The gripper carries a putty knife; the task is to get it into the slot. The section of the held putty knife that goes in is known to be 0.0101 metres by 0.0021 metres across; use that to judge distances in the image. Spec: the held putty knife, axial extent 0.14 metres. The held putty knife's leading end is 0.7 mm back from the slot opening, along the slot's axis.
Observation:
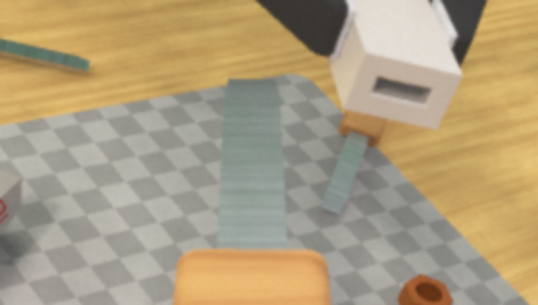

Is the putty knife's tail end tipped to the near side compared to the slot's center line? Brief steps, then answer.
If it were straight, the putty knife would be seen about 31° from end-on
It's seen about 23° from end-on
Its tail end leans 31 - 23 = 8° to the near side, so its tip points to the far side
So: Yes
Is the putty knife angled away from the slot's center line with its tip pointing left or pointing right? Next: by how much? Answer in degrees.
Right, 4 degrees
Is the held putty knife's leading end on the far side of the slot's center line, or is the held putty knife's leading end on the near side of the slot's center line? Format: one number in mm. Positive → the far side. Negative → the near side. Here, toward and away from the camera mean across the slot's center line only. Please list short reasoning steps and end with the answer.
Tip at (252, 81), slot at (402, 92)
Gap along the axis ≈ 0.7 mm
Pushed straight in, it lands at (251, 79)
Its miss has a component of 63.0 px to the near side
Scale that way ≈ 4.67 px/mm
Offset = 63.0 / 4.67 = 13.5 mm
So: -13.5
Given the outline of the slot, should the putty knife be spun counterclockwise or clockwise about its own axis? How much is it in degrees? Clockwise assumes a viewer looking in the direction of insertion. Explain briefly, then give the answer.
Across its tip, its midline runs from (228, 81) to (275, 81)
Matched to the slot, that would run from (229, 74) to (274, 87)
So it's rolled about 17° counterclockwise
So: Clockwise, 17 degrees
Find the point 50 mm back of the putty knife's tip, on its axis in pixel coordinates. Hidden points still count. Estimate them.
(252, 216)
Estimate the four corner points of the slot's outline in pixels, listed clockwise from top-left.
(378, 78), (432, 91), (425, 105), (372, 93)
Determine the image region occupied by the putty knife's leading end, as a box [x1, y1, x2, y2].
[228, 78, 275, 83]
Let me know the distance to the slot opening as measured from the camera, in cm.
22.4 cm
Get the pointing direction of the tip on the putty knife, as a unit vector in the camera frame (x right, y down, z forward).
[-0.01, -0.66, 0.75]
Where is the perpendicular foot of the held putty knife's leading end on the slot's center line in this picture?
(403, 94)
